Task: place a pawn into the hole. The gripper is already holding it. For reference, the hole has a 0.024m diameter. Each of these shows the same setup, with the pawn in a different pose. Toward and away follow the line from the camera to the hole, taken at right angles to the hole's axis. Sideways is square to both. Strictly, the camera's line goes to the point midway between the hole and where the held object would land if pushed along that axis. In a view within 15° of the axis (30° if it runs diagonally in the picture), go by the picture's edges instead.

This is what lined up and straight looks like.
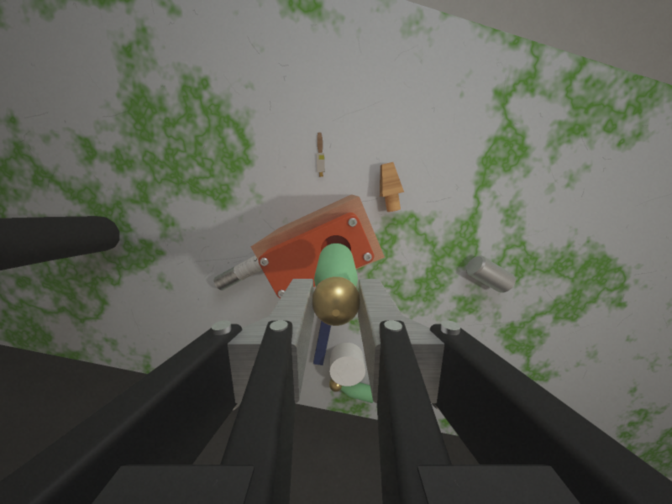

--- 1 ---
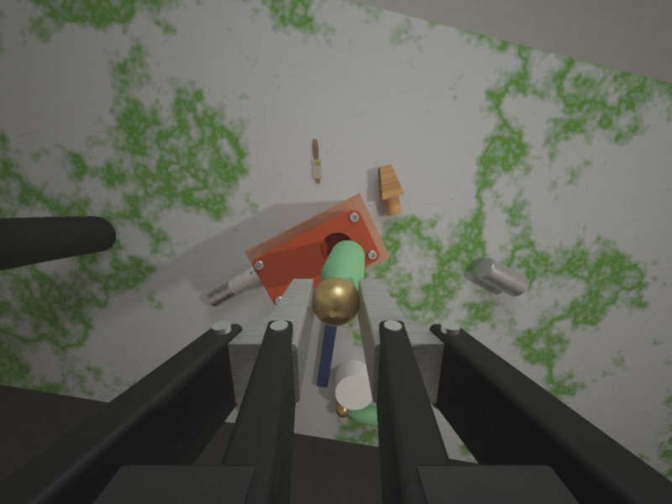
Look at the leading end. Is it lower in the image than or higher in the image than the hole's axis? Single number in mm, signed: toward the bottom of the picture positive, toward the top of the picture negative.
3
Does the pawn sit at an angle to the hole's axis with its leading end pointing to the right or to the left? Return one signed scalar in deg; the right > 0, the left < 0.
8
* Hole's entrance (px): [337, 249]

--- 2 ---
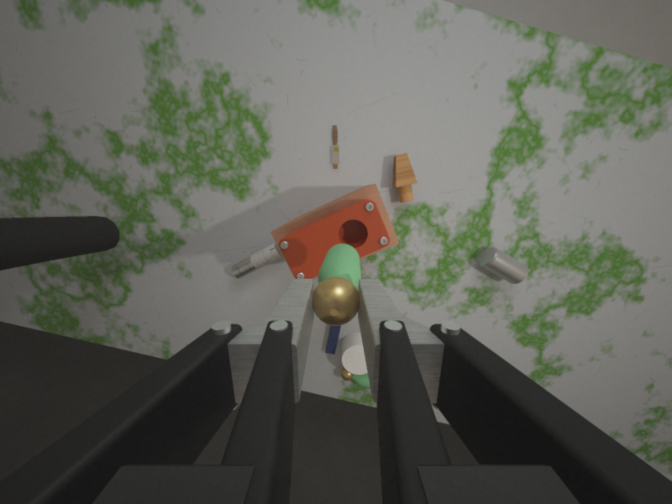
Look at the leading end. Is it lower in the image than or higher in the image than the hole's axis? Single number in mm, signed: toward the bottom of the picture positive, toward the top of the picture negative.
11
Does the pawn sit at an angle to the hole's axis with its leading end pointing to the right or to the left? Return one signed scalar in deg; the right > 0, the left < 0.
2
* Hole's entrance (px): [353, 234]

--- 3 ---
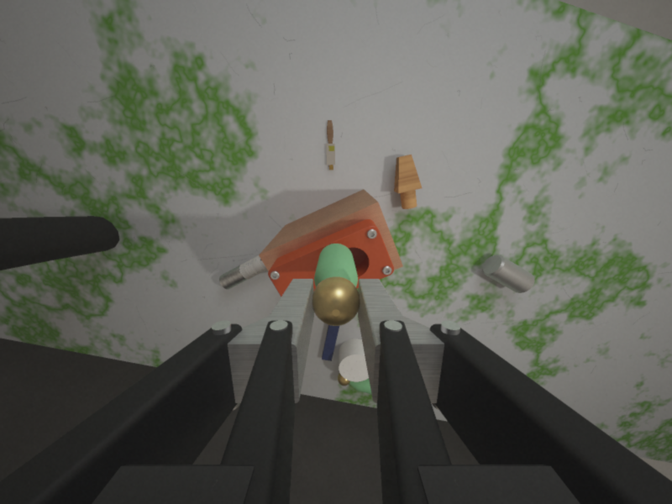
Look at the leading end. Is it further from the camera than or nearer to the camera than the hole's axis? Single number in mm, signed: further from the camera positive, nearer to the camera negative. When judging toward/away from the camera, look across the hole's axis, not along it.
-7
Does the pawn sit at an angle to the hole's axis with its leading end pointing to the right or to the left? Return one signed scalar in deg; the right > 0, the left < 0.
-1
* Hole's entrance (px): [352, 263]

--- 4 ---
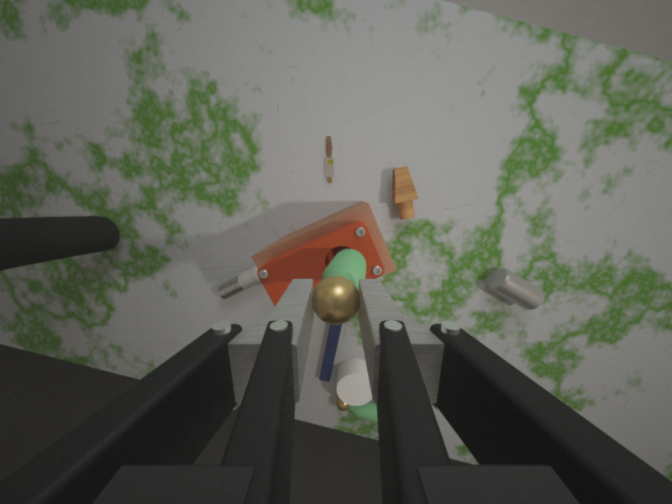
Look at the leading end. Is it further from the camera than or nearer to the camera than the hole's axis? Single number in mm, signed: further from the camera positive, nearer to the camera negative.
0
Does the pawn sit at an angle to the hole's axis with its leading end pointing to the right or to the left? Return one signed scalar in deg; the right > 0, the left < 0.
6
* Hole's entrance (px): [341, 262]

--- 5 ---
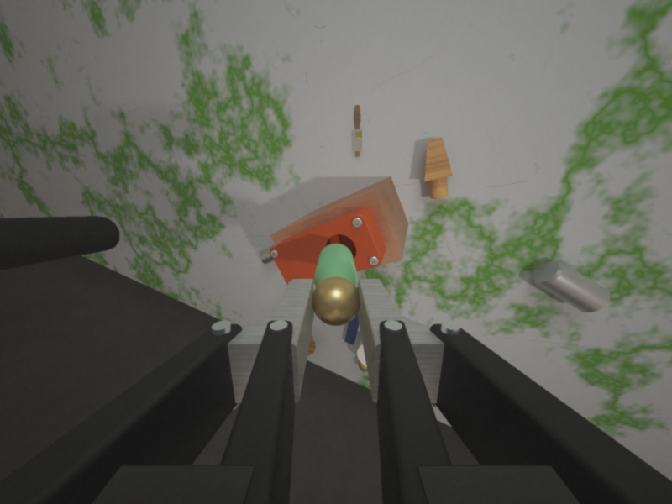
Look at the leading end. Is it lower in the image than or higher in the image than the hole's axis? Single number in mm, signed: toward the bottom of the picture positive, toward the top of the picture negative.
0
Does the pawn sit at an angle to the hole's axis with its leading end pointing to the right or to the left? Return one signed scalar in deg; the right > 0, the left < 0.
-18
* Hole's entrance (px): [340, 249]

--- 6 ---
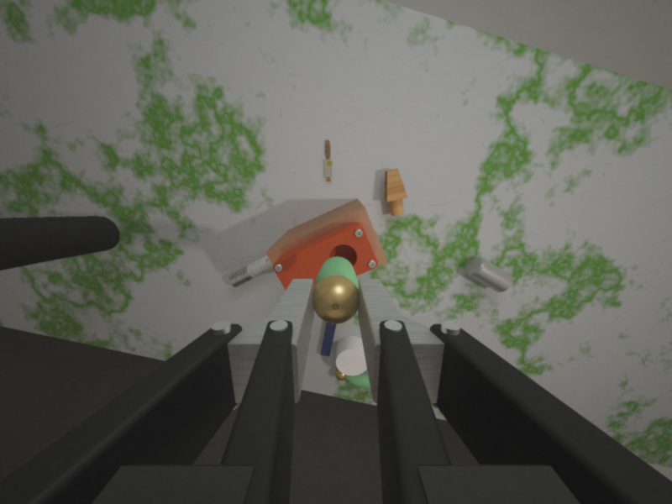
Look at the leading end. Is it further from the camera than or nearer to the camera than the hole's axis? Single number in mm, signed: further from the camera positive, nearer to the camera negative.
-4
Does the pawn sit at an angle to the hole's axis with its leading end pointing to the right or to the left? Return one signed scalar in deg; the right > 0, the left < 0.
0
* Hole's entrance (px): [343, 257]

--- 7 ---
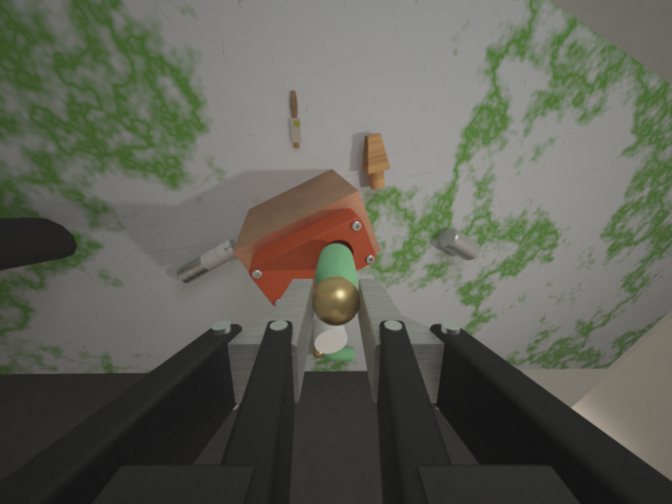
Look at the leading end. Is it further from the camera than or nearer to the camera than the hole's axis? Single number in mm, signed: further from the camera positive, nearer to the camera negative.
-3
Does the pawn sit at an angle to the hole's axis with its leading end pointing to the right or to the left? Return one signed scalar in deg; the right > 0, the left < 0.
6
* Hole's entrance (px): [337, 254]
